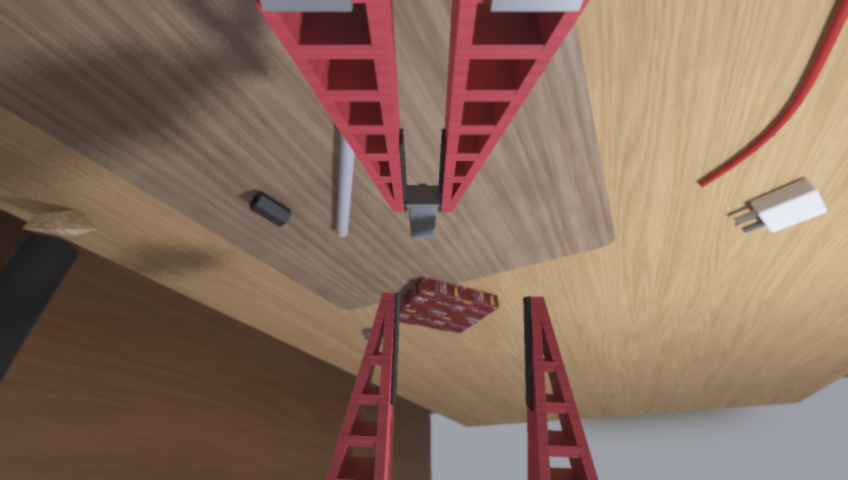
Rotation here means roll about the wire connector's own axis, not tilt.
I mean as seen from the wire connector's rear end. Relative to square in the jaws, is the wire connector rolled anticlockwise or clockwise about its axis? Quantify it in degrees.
Clockwise, 0.1 degrees

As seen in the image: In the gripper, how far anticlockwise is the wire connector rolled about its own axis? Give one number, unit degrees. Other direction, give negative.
-0.1
